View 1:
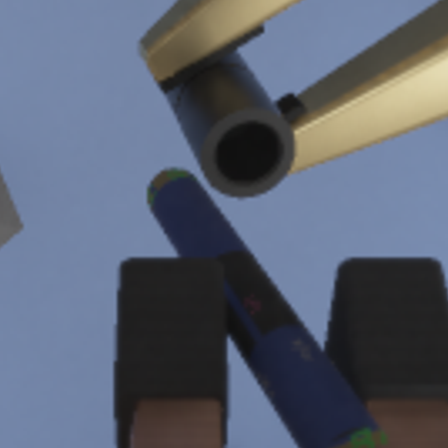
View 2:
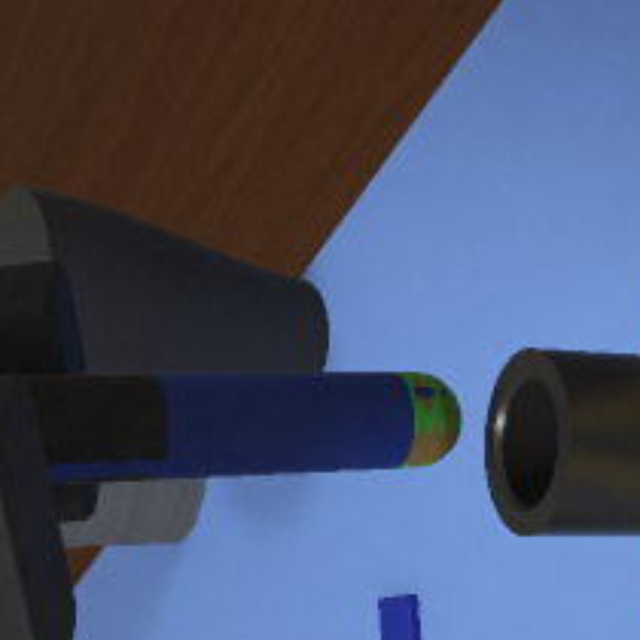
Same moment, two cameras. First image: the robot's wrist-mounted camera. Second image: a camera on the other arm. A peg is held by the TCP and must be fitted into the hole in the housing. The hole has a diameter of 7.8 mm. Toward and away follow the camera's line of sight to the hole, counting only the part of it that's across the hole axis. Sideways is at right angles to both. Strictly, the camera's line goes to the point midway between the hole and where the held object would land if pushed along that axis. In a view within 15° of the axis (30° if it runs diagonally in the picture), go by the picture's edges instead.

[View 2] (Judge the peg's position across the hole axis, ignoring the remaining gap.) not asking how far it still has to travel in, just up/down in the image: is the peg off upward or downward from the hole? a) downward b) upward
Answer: b

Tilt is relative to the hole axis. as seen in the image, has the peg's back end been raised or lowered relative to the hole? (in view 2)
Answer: it's been lowered.

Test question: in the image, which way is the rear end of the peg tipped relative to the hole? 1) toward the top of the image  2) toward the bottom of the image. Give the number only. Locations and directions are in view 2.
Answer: 2

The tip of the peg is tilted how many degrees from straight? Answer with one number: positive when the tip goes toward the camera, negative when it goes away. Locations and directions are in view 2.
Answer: -6°

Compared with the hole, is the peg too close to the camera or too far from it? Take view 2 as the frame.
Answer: Too far
